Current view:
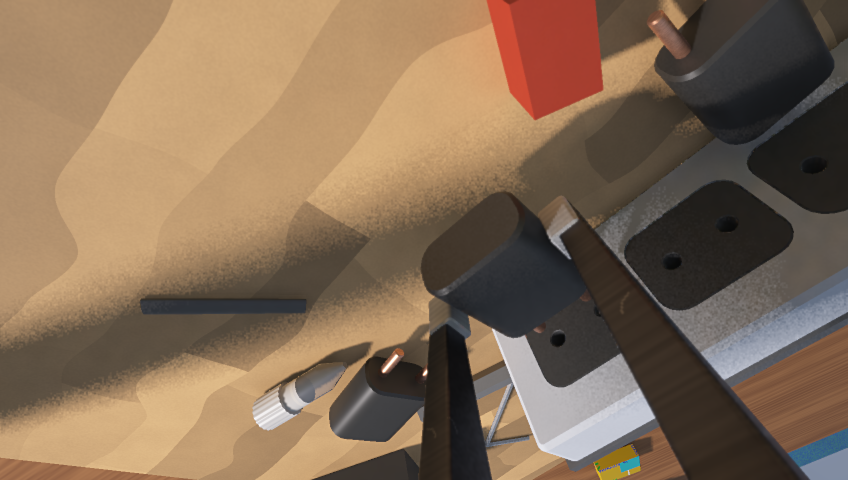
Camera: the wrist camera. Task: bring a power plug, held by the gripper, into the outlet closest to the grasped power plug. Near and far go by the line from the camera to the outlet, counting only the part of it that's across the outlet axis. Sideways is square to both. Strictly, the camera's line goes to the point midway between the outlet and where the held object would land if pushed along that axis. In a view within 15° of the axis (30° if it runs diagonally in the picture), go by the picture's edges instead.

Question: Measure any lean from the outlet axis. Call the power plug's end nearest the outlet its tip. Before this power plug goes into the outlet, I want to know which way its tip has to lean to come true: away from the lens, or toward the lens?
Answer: Toward the lens
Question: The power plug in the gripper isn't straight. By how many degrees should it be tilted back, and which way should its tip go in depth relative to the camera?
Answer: 3°, tip toward the camera
